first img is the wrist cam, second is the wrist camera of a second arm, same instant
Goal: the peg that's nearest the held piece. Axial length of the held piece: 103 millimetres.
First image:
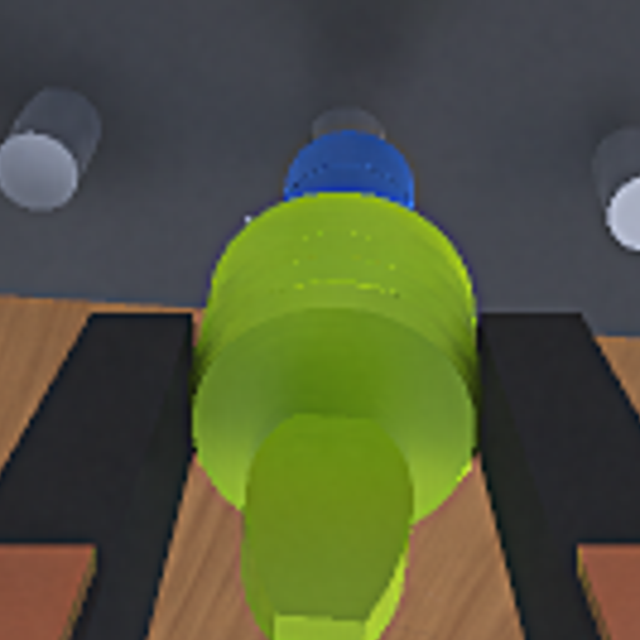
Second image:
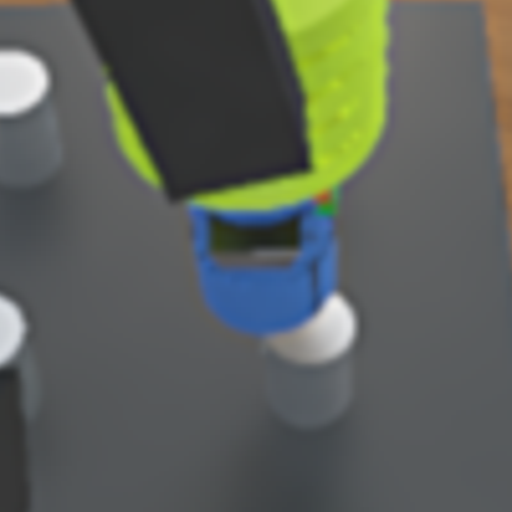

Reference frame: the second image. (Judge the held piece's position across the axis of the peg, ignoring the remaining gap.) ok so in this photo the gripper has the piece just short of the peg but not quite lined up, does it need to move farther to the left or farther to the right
farther to the right
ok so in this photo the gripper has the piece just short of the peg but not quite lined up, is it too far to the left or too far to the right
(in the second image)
too far to the left
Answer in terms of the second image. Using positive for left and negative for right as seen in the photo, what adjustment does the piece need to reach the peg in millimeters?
-6.2 mm
